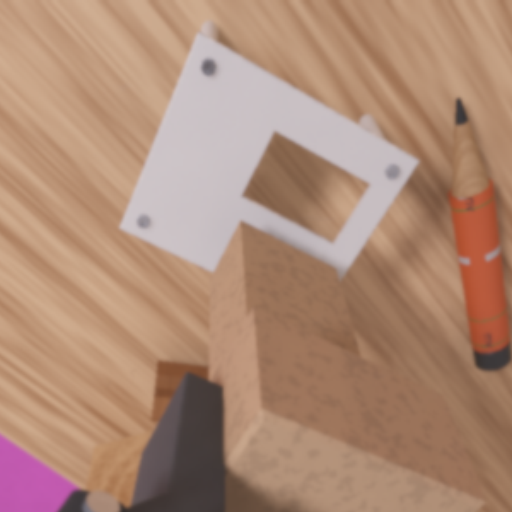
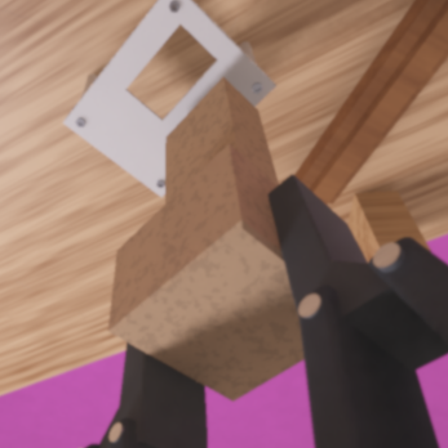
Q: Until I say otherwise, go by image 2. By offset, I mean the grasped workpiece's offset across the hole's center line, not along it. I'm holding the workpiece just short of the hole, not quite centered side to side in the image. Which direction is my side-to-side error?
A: Rightward.
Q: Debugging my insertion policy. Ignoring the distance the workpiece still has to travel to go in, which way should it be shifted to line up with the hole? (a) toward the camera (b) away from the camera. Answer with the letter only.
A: a
